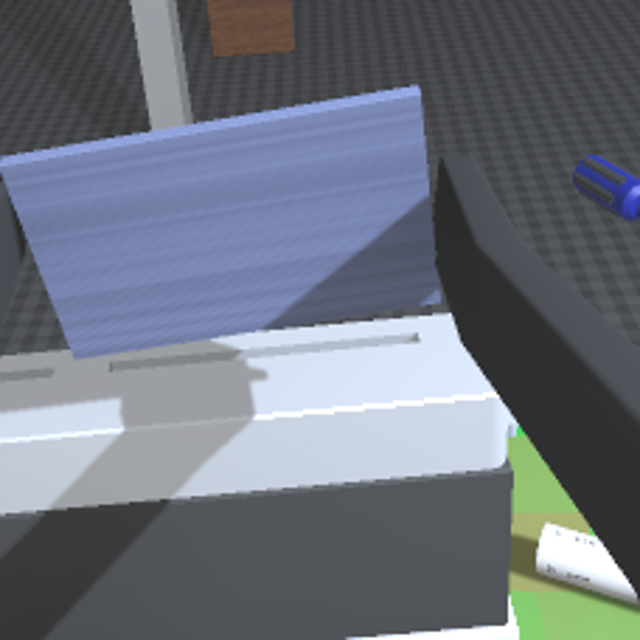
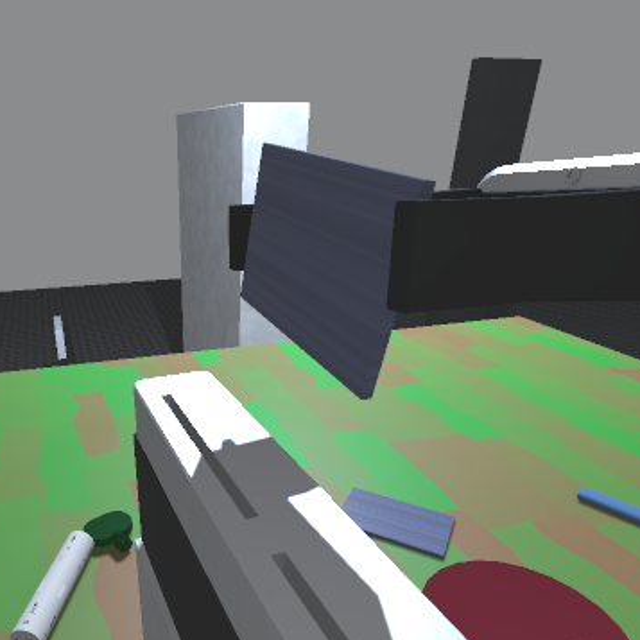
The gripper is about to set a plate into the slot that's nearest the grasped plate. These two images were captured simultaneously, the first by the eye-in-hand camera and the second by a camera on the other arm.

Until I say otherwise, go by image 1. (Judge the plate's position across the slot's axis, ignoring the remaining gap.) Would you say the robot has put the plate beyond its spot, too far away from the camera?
No
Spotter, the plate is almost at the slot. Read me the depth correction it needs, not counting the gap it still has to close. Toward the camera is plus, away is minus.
-27 mm
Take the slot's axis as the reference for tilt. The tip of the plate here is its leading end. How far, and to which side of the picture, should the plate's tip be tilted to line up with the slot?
5° to the left
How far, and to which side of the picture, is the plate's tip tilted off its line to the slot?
5° to the right
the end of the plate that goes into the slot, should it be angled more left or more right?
left
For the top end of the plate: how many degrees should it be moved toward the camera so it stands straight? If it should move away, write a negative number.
-6°
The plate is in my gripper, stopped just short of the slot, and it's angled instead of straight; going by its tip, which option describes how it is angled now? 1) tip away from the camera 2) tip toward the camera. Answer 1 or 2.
1
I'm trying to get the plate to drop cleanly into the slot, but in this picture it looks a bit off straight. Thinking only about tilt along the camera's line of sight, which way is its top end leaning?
Toward the camera
